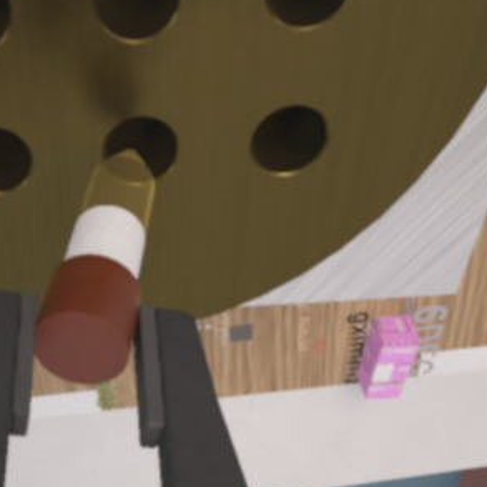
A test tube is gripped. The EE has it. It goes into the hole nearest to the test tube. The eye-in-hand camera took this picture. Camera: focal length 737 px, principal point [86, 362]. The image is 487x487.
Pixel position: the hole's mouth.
[140, 152]

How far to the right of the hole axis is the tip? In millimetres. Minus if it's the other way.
-2.0

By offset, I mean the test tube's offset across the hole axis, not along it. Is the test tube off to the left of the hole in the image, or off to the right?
It's off to the left.

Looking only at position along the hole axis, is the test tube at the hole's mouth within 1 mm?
no

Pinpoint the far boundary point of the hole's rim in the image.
[143, 183]

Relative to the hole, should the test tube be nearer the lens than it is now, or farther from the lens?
Farther

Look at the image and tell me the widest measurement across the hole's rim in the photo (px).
74

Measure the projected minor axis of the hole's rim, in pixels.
65

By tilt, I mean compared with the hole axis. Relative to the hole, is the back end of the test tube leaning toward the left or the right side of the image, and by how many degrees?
Toward the left side, 10 degrees

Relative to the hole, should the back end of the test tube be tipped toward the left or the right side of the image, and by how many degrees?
Toward the right side, 10 degrees

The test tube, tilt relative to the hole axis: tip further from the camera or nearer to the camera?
further

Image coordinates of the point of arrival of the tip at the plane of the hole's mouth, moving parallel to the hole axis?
[128, 136]

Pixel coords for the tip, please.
[130, 156]

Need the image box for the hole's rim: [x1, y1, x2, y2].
[104, 118, 177, 183]
